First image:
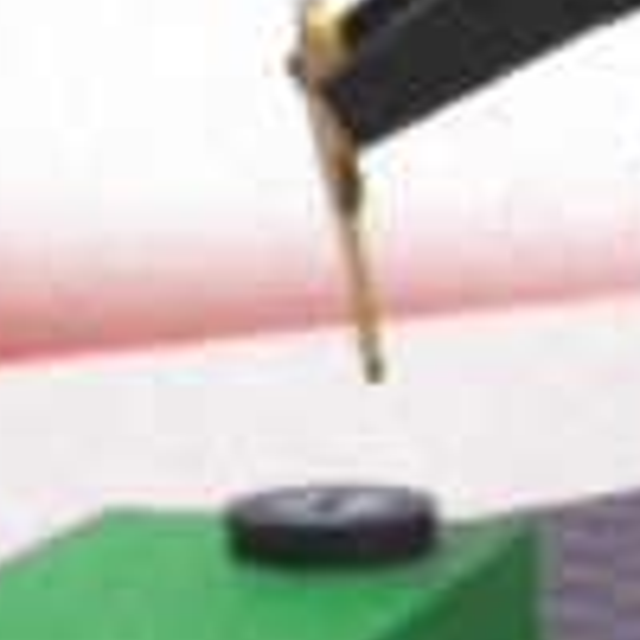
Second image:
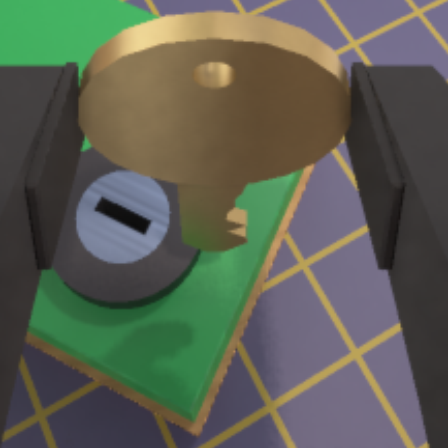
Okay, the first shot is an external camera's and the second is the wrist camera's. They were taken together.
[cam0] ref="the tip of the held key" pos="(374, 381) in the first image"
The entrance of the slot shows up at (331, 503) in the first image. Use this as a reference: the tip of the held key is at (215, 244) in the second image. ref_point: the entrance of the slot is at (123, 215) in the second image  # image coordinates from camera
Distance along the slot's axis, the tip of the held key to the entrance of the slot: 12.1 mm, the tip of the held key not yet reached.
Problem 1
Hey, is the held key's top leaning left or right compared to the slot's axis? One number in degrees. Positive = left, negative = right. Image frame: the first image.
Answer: 8
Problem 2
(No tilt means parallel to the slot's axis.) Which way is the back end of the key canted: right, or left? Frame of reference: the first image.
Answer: It's canted left.
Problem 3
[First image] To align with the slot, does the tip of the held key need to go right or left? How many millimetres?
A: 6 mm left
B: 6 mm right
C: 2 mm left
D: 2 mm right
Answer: A
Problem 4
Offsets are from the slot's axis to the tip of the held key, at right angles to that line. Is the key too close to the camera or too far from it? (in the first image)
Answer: Too far
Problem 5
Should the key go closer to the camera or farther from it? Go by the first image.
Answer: Closer
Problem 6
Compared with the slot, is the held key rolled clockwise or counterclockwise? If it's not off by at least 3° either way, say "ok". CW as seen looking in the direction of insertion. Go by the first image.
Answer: Counterclockwise
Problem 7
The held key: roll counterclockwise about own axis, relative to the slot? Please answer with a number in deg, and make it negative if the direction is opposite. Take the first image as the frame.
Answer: 26
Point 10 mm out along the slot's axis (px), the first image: (328, 420)
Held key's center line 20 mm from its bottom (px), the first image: (347, 218)
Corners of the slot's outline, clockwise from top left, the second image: (101, 196), (152, 221), (144, 235), (93, 210)
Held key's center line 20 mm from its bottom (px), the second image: (214, 175)
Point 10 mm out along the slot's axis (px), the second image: (115, 194)
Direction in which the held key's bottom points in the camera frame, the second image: [0.00, 0.62, 0.78]
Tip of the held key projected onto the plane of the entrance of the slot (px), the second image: (214, 265)
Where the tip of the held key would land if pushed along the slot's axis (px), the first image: (377, 478)
